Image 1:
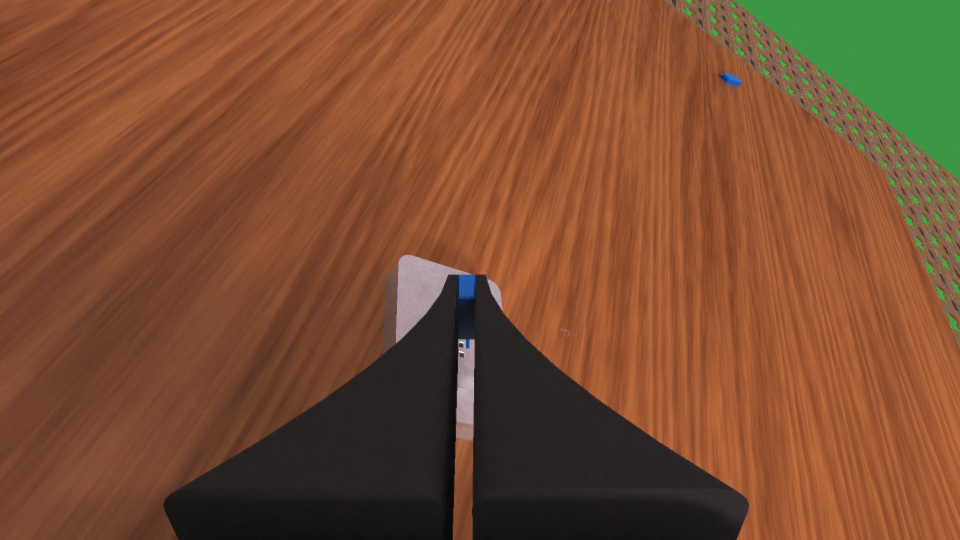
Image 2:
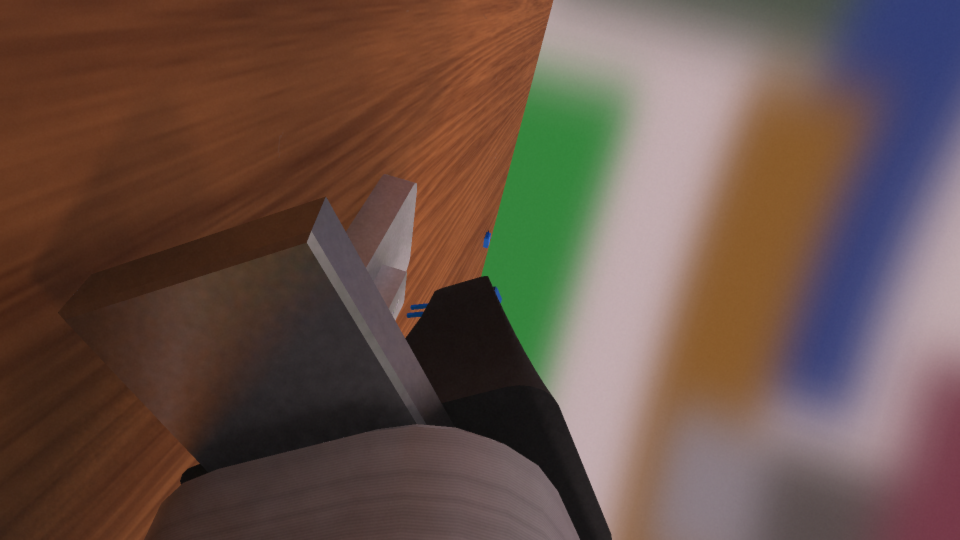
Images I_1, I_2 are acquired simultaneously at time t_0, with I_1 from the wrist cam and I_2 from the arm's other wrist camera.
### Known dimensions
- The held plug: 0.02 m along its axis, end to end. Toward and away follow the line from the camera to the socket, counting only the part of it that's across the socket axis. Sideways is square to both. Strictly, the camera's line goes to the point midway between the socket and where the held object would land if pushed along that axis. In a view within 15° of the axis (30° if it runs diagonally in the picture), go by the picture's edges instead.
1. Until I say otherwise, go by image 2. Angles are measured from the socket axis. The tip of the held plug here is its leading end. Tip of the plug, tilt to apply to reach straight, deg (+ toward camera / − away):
23°

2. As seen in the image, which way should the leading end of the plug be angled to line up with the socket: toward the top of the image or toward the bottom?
top

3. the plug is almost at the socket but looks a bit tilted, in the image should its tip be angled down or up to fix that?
its tip should be angled up.

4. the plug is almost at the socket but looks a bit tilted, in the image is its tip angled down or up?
its tip is angled down.
